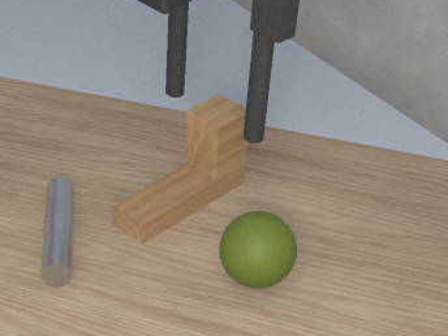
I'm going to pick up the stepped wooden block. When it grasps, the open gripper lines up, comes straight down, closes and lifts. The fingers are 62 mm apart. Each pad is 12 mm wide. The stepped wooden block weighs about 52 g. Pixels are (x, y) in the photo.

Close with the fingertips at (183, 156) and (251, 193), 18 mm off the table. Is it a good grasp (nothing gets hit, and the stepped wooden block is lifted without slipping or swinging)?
Yes.
